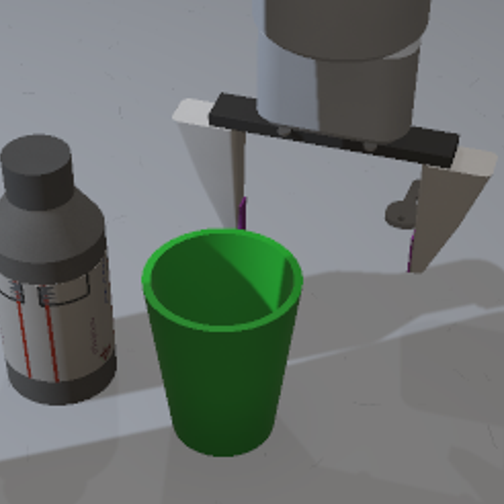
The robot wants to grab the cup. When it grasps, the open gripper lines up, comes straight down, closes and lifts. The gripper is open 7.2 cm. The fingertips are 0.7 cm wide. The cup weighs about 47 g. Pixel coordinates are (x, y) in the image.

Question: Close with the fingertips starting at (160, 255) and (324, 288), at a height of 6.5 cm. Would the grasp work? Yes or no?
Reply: No
